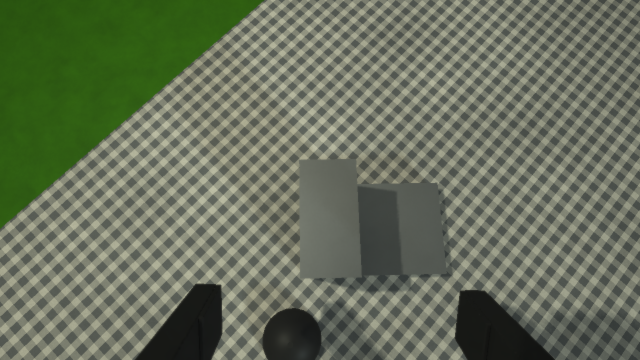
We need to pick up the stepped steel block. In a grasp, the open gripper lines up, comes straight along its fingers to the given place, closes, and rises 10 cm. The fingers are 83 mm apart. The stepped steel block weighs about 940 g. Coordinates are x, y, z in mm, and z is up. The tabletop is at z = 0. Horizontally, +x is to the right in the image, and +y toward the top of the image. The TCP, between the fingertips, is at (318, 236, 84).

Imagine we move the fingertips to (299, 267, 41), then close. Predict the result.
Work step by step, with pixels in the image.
Open fingertips: (209, 234) and (379, 238)
Their height above the table: 41 mm
Way in: clear.
The fingers overlap it by 28 mm from their tips.
Width at the pads: 26 mm
Once gripped, the pads press on it head-on.
Weight: about 940 g
Center of mass: (348, 226)
The pads can hold that.
Answer: It's held firmly, and lifts cleanly.

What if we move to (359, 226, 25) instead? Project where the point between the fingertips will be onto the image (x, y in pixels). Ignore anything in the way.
(413, 320)
